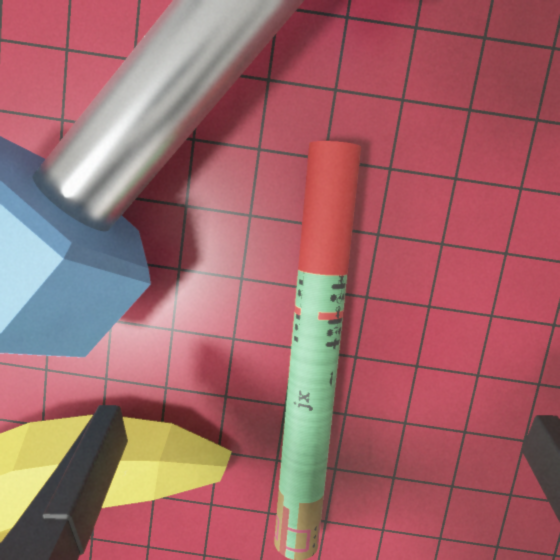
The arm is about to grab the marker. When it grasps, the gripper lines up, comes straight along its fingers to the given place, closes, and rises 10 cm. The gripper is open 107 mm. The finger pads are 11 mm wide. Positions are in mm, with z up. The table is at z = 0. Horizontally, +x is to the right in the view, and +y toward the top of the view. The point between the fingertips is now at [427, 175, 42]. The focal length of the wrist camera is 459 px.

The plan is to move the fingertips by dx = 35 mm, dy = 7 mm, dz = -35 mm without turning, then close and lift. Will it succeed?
Yes

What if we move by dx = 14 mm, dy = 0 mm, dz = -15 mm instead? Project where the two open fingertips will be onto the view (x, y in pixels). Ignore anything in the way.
[188, 400] and [549, 408]

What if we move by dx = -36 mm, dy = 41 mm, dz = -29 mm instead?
[39, 256] and [375, 262]

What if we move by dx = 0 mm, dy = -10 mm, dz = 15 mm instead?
[105, 490] and [555, 502]

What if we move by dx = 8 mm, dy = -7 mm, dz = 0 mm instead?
[154, 448] and [553, 458]
